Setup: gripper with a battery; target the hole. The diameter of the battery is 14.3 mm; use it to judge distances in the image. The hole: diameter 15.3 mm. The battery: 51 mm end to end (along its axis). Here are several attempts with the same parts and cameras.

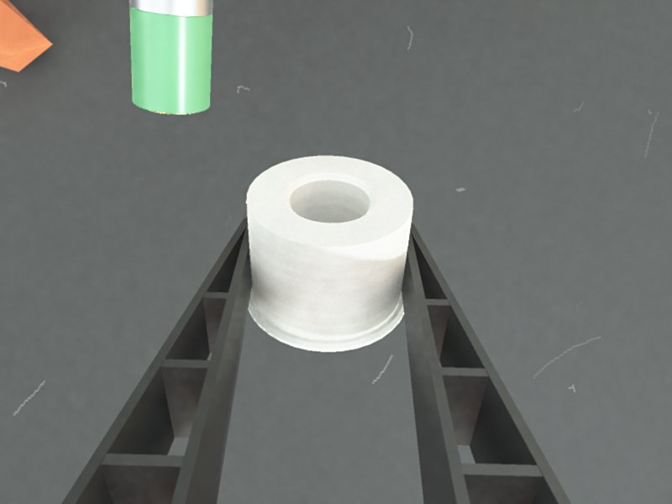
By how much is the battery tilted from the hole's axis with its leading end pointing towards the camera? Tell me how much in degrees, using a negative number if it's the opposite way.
+10

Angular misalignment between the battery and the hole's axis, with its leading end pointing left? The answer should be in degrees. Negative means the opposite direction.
+7
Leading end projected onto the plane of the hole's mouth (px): (178, 155)
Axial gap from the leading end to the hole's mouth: 11.0 mm

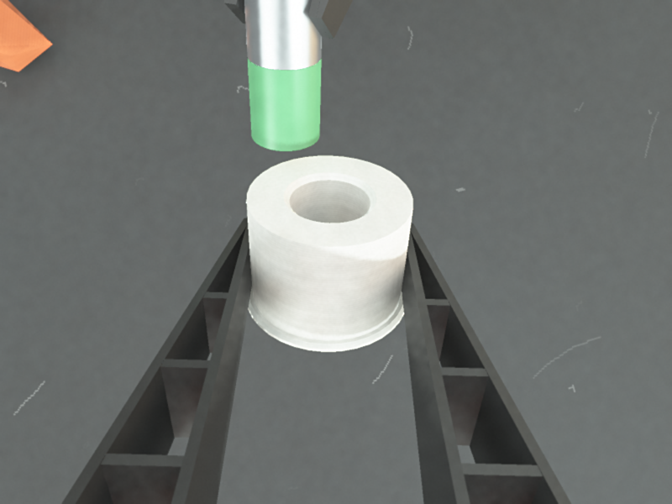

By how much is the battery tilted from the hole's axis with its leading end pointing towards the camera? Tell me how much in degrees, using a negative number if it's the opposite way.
0

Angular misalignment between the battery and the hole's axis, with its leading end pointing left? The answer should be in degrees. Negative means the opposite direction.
0
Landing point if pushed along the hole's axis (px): (285, 142)
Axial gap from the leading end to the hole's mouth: 1.5 mm

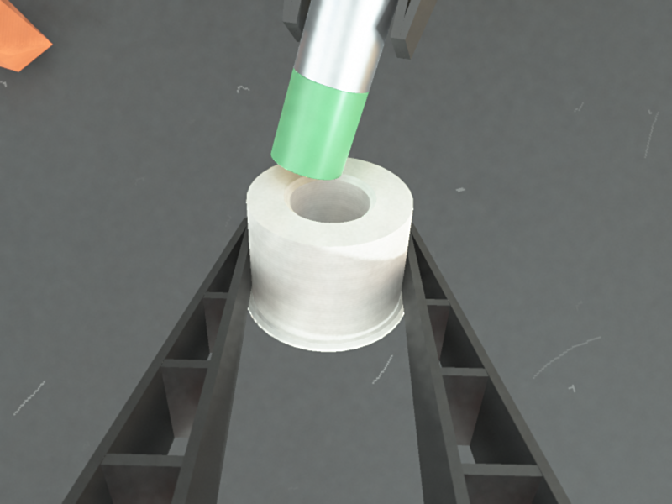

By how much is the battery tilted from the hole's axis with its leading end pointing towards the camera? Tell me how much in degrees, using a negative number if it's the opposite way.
+10

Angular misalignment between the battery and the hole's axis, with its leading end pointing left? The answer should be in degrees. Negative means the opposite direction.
+15
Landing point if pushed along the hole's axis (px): (306, 174)
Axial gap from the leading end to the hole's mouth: 2.1 mm
